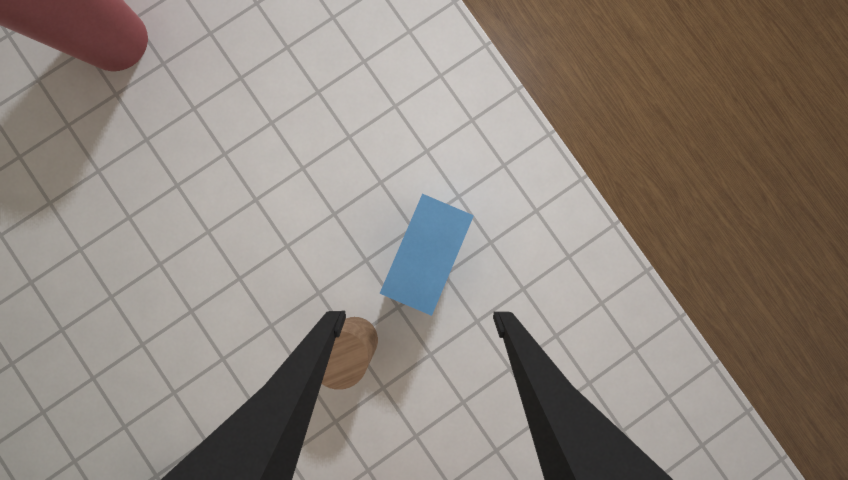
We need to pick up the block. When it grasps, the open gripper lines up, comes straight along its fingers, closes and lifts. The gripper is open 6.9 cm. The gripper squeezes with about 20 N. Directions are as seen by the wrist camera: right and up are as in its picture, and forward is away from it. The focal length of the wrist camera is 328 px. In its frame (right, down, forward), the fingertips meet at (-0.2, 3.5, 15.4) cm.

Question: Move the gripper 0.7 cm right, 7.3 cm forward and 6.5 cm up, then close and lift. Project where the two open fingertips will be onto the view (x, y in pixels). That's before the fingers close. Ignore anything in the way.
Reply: (380, 196) and (480, 197)

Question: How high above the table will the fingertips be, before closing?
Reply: 5.5 cm

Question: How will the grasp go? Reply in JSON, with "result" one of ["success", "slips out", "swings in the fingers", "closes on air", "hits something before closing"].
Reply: {"result": "slips out"}

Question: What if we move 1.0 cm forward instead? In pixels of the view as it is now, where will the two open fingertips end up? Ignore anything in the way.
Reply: (350, 309) and (488, 309)

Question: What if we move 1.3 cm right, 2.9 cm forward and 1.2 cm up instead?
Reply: (382, 281) and (506, 282)
